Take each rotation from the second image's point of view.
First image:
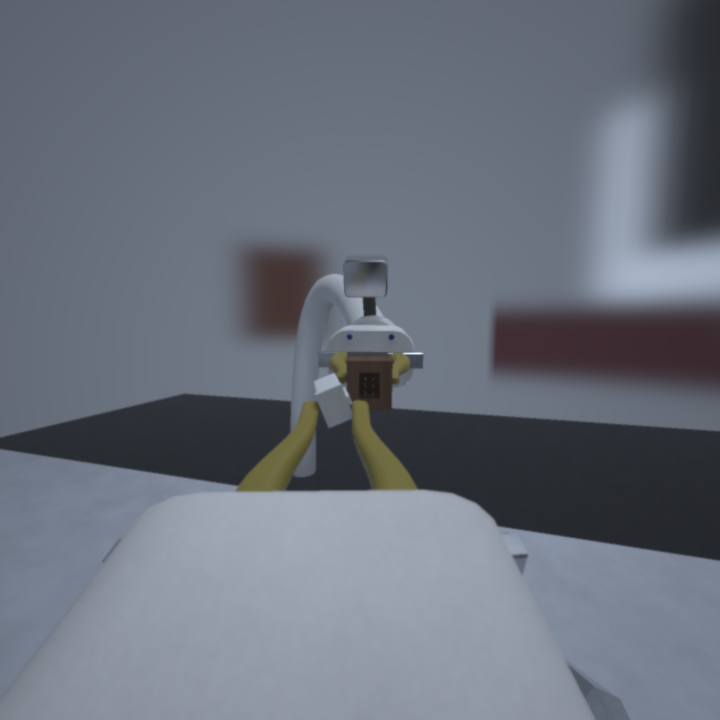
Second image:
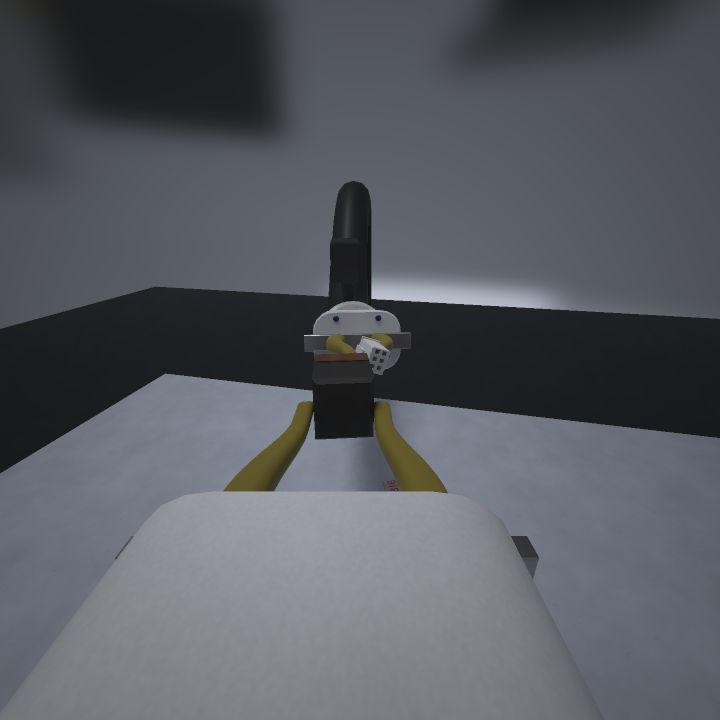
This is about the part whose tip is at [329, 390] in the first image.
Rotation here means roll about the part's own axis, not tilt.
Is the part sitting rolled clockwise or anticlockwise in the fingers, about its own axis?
clockwise
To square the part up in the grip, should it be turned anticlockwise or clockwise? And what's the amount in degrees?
anticlockwise, 20 degrees
